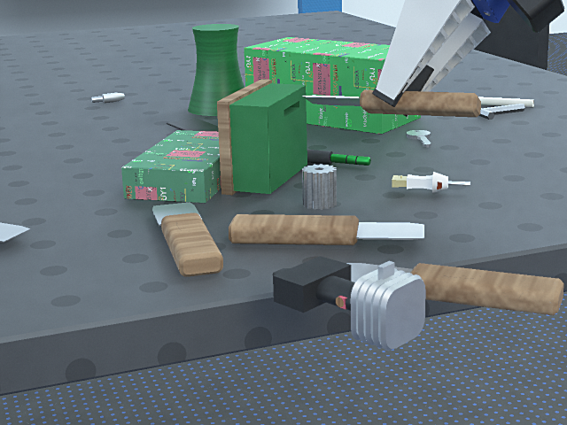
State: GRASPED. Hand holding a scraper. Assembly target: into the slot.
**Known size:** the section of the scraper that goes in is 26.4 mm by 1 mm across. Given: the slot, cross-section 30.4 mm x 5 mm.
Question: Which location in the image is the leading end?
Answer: [307, 99]
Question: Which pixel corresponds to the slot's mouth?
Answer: [291, 108]
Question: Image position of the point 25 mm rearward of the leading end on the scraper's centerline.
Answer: [344, 101]
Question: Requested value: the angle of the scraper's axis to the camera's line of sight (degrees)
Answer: 72.8
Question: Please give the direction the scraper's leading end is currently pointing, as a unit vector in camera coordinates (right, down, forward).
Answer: [-0.95, -0.07, 0.31]
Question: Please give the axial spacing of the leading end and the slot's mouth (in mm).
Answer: 18.3
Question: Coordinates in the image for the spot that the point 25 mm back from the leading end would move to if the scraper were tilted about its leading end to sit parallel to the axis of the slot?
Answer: [343, 101]
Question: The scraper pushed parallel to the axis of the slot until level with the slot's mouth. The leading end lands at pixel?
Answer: [281, 98]
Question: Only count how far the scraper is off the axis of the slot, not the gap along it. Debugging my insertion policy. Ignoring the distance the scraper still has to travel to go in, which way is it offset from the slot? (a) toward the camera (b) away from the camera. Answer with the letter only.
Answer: a
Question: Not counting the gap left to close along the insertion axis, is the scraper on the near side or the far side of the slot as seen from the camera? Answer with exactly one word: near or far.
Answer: near
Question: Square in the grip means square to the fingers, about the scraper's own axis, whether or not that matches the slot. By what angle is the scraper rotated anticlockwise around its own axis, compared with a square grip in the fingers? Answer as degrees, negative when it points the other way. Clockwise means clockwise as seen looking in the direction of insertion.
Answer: 0.0
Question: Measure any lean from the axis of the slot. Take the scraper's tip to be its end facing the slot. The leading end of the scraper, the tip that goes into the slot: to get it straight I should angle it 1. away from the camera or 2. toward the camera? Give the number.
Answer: 1
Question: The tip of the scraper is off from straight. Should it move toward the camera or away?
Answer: away
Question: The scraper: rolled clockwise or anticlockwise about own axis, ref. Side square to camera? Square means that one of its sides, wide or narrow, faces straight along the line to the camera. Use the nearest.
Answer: Clockwise
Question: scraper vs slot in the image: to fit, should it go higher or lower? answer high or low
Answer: low
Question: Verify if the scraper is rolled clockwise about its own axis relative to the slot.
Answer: Yes
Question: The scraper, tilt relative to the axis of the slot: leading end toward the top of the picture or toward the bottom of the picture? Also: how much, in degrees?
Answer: 1.0° down
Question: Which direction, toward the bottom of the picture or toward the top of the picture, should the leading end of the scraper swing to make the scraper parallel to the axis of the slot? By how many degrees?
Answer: 1.0° up
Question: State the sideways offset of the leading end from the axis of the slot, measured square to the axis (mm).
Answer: 21.8
